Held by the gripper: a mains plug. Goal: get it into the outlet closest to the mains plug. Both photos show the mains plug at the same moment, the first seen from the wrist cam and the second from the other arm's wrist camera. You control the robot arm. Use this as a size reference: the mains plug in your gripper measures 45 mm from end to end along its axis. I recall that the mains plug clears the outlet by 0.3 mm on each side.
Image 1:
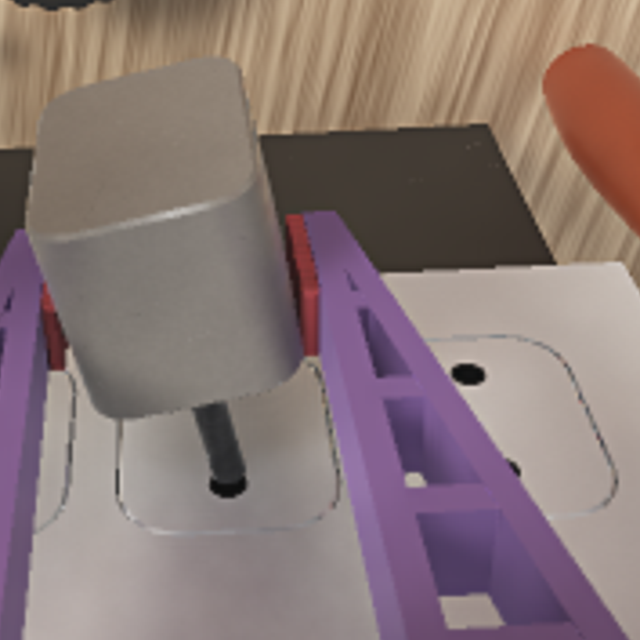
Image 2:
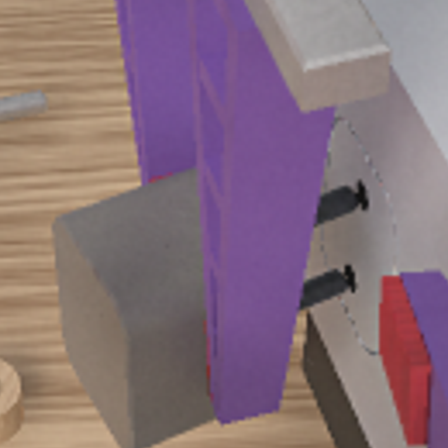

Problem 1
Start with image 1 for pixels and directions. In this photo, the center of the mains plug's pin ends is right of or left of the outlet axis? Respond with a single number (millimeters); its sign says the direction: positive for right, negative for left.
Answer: 0.2
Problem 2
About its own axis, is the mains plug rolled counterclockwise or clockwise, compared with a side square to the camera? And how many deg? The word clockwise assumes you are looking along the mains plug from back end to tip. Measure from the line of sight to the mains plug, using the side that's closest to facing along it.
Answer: 8° clockwise
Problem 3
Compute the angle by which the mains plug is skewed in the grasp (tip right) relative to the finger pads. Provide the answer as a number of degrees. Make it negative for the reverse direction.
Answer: 11
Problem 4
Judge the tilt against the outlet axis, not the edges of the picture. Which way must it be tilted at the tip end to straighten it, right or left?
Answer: left
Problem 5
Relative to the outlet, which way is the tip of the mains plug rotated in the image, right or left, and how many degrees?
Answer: Right, 11 degrees
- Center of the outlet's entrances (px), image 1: (224, 432)
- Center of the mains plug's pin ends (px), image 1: (225, 423)
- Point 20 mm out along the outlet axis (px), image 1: (220, 313)
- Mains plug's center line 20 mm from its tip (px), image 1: (190, 306)
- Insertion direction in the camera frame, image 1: [0.05, 0.84, 0.54]
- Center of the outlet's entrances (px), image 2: (356, 238)
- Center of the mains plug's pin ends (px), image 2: (347, 239)
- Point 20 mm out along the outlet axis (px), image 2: (235, 263)
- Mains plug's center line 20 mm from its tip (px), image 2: (236, 283)
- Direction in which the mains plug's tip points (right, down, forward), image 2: [0.90, -0.34, 0.28]
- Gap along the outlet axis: 1.4 mm
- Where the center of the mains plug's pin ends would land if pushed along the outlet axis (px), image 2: (355, 238)
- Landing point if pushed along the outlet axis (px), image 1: (225, 431)
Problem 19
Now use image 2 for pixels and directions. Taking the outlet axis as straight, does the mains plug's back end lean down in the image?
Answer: Yes
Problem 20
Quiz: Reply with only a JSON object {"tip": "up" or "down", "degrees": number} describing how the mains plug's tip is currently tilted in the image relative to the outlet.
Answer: {"tip": "up", "degrees": 9}
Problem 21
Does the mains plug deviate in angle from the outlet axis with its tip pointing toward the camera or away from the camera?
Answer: Away
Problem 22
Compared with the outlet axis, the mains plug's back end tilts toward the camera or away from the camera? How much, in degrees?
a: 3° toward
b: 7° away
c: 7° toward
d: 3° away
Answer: c
